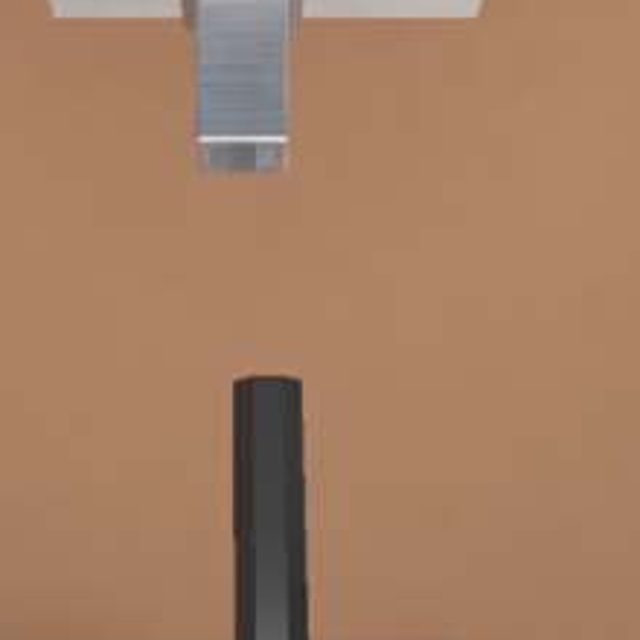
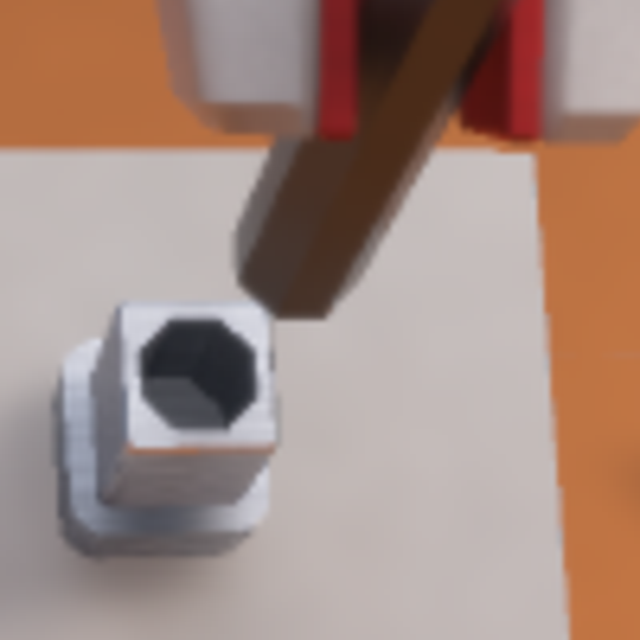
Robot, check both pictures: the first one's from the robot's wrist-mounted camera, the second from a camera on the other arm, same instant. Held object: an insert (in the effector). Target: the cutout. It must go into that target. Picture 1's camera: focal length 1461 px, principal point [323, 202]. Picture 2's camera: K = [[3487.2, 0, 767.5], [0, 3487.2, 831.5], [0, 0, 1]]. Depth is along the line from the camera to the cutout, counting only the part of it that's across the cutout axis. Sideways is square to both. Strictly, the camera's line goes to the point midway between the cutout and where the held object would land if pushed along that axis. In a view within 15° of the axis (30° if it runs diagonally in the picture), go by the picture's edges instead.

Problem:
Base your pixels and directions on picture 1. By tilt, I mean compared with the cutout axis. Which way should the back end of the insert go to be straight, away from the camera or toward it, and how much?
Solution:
Away from the camera, 2.9 degrees.
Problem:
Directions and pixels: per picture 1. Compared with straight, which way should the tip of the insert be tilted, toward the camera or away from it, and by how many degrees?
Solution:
Toward the camera, 2.9°
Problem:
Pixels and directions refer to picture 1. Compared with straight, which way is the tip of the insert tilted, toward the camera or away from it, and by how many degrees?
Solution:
Away from the camera, 2.9°
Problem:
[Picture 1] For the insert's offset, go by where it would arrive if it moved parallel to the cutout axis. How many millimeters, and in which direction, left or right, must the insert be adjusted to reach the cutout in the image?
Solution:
3 mm, left
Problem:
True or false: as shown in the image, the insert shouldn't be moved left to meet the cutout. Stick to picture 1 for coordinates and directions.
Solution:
False
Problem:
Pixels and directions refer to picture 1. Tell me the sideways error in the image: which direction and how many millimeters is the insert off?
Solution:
Right, 3 mm
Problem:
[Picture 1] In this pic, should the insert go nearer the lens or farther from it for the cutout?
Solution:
Farther
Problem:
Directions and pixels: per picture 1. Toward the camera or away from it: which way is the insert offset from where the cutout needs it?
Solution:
Toward
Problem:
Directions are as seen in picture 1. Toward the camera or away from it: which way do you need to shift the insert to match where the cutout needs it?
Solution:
Away
